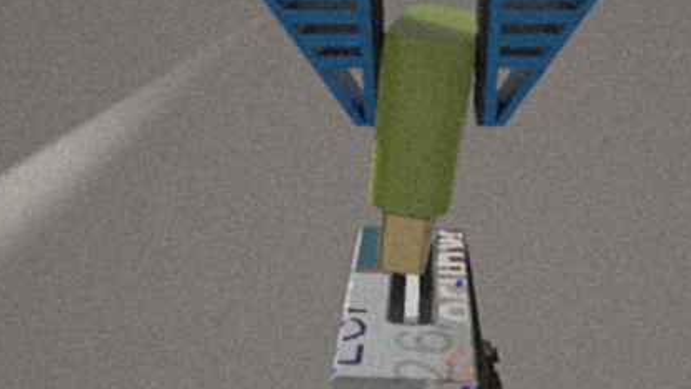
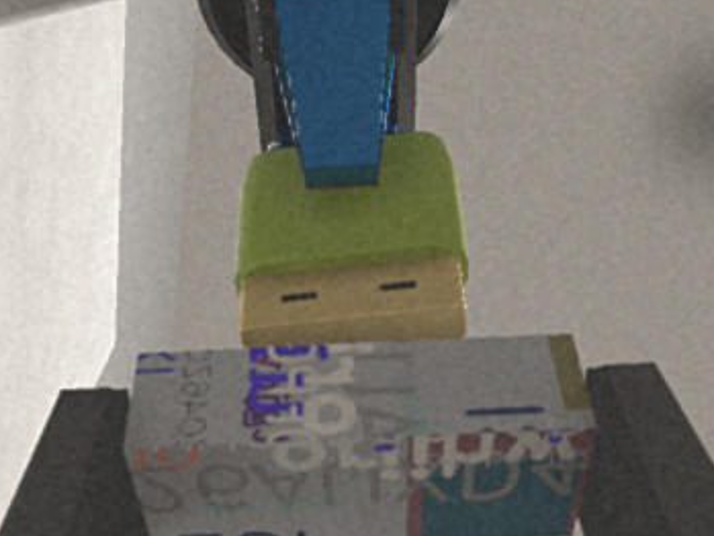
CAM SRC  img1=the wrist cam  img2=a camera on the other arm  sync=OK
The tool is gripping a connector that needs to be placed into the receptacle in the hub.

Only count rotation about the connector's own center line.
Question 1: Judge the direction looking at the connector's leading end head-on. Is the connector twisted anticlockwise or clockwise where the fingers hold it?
anticlockwise

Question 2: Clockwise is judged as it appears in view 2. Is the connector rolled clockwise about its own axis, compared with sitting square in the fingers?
no
